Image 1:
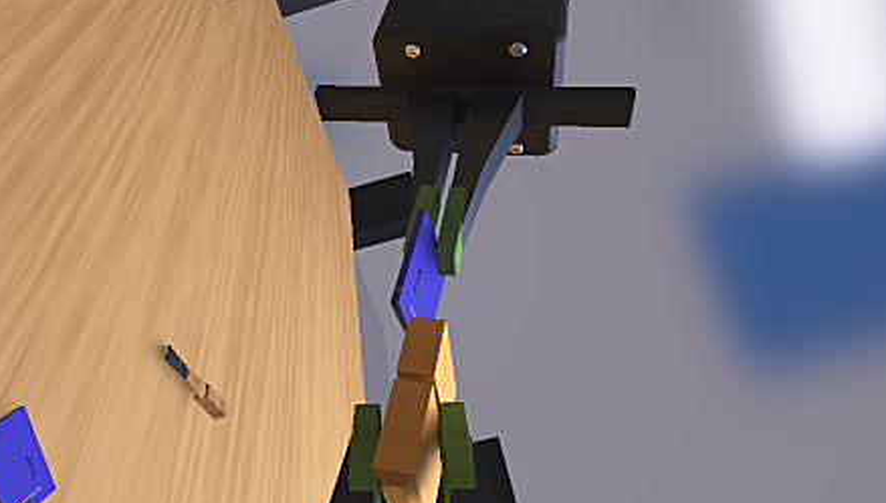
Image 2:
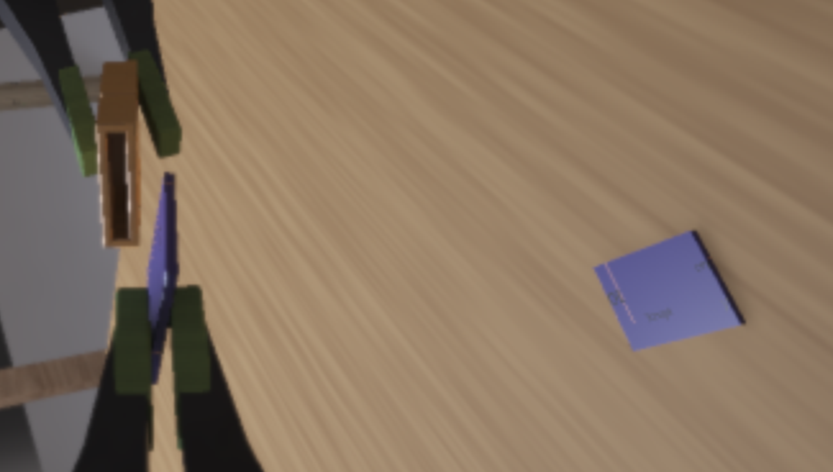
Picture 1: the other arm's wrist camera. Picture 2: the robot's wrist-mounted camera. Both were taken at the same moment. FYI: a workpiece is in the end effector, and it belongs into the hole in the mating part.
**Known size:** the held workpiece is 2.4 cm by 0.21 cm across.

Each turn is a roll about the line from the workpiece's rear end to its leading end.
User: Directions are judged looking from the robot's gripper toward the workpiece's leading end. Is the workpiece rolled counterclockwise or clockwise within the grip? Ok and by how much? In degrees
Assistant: clockwise, 10.2 degrees

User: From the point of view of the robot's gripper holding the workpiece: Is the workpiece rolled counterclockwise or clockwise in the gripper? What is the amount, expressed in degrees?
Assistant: clockwise, 10.2 degrees

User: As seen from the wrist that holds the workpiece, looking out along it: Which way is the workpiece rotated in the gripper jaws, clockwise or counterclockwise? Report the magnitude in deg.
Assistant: clockwise, 10.2 degrees
